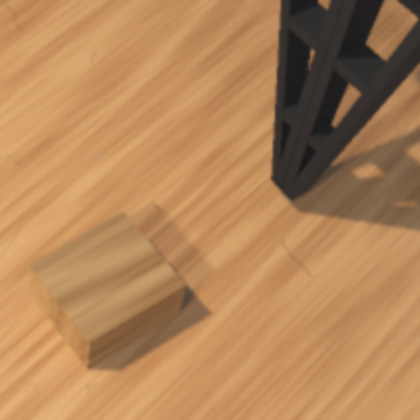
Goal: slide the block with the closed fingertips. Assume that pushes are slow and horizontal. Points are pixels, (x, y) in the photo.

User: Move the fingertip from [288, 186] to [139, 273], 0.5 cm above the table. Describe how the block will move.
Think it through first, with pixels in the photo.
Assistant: In the photo, it goes mostly left.
The center of mass is at [105, 289].
The push's line passes through the center of mass.
Pushing left, through the center of mass, slides it with almost no turn.
Answer: It slides along with almost no turn.
